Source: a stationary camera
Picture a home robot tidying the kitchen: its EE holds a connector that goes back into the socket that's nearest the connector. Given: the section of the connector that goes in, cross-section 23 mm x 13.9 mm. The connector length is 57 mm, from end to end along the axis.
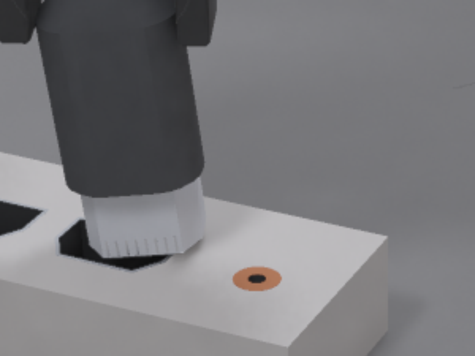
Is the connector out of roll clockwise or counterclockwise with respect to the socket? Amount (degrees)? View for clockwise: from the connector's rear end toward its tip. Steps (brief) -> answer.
Across its tip, its midline runs from [90, 242] to [203, 234]
Matched to the socket, that would run from [97, 231] to [197, 246]
So it's rolled about 22° counterclockwise
So: 22 degrees counterclockwise
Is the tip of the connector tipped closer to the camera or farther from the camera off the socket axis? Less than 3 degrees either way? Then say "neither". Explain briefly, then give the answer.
Tip at [147, 238]
50 mm back along its center line: [108, 13]
If it were straight, that would be at [133, 10]
The difference has a component of 1.1 px closer to the camera
At about 2.13 px/mm, that's 1.1 / 2.13 = 0.5 mm
Its rear end leans asin(0.5 / 50) = 1° that way, so its tip points farther from the camera
So: neither
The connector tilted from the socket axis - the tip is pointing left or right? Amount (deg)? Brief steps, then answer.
Tip at [147, 238]
50 mm back along its center line: [108, 13]
If it were straight, that would be at [133, 10]
The difference has a component of 25.9 px left
At about 5.28 px/mm, that's 25.9 / 5.28 = 4.9 mm
Its rear end leans asin(4.9 / 50) = 6° that way, so its tip points right
So: 6 degrees right
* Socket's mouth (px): [113, 246]
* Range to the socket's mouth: 49.3 cm
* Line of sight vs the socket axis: 61 degrees
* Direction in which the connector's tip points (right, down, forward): [0.08, 0.83, 0.55]
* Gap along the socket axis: 1.3 mm
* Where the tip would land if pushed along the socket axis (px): [147, 244]
